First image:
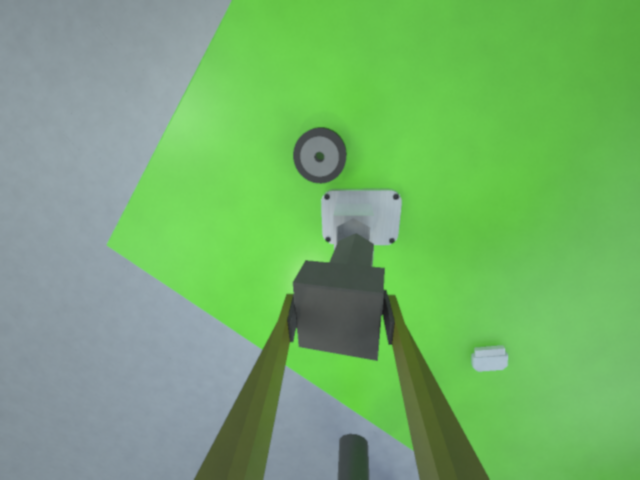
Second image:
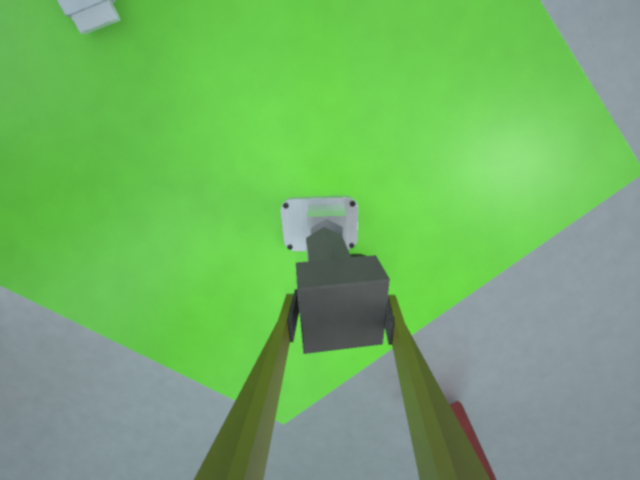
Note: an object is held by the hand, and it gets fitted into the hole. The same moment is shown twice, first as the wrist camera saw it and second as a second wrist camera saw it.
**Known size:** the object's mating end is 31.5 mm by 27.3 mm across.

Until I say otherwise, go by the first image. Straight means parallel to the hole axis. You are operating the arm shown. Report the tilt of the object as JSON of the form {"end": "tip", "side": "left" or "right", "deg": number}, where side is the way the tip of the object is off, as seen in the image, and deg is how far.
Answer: {"end": "tip", "side": "right", "deg": 7}
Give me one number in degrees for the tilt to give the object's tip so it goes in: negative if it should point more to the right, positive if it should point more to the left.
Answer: +7°
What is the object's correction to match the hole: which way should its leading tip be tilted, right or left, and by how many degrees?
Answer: Left, 7 degrees
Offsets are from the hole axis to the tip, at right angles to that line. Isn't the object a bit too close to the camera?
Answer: No
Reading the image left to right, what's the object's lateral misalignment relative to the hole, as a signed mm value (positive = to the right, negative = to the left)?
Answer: +2 mm
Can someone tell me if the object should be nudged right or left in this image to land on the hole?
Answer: It should be nudged left.
